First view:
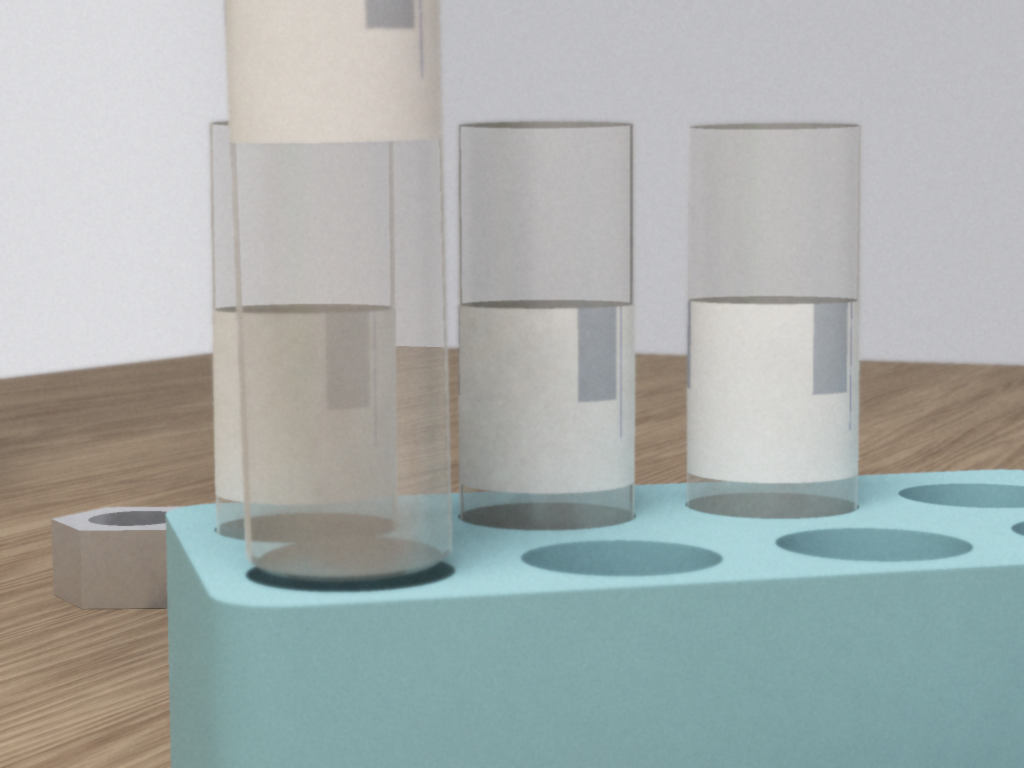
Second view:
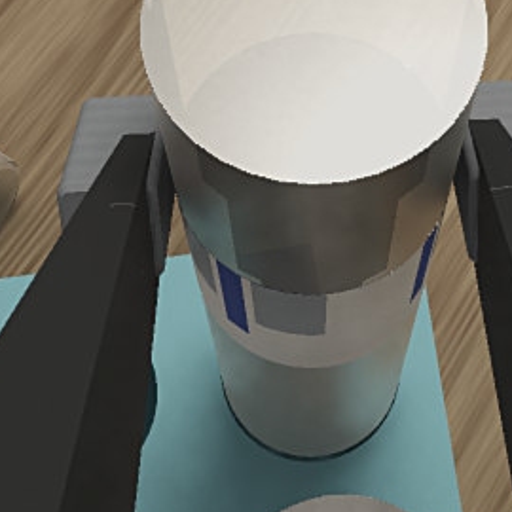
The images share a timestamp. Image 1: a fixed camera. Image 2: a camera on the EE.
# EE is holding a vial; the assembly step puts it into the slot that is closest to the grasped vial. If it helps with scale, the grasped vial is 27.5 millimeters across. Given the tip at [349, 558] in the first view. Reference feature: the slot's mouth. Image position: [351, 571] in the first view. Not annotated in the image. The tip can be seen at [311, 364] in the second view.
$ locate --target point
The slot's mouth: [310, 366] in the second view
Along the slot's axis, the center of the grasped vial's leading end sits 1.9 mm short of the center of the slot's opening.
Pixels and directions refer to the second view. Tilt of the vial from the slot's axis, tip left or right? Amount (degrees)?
Left, 1.2°
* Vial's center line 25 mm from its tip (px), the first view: [344, 373]
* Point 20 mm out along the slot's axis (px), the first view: [349, 423]
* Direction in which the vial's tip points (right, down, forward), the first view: [0.02, 0.99, 0.15]
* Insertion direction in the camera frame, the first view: [0.00, 1.00, 0.09]
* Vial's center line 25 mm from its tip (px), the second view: [311, 320]
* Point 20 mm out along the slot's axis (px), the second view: [307, 340]
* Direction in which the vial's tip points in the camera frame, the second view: [-0.02, 0.51, 0.86]
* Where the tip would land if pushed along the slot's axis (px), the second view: [311, 366]
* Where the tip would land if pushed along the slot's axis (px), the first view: [350, 571]
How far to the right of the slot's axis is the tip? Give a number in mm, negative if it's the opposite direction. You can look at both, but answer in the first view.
-0.1
